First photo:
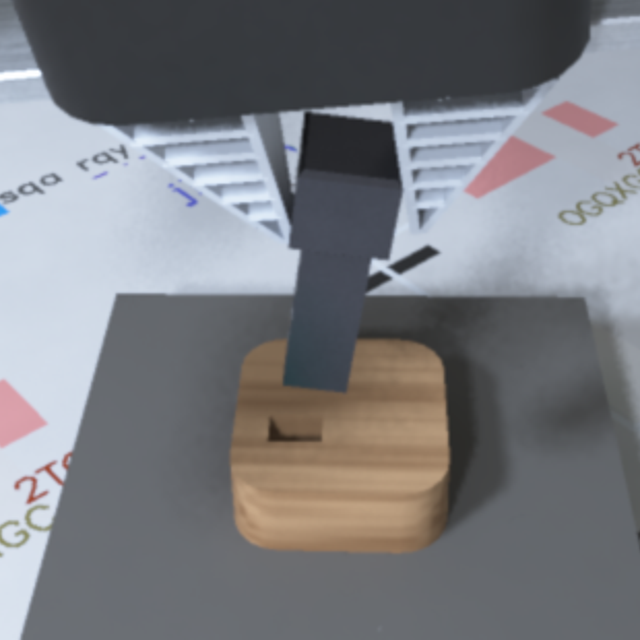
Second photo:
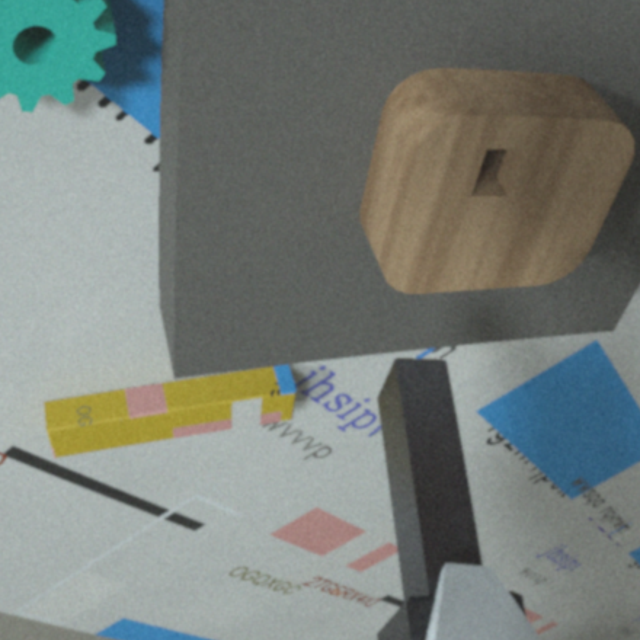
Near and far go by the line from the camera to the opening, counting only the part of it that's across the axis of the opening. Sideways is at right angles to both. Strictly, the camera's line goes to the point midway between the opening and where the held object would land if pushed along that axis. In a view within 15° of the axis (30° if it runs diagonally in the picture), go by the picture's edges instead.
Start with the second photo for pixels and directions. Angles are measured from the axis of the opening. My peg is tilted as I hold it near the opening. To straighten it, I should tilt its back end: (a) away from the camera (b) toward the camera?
b

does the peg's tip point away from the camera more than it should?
no

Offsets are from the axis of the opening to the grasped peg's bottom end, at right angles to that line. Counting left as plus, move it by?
-30.8 mm

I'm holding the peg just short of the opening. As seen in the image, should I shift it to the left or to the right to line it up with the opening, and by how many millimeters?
To the right, 30.8 mm

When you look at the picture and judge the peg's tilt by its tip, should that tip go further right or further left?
The tip should go further left.

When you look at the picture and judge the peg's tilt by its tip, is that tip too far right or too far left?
The tip is too far right.
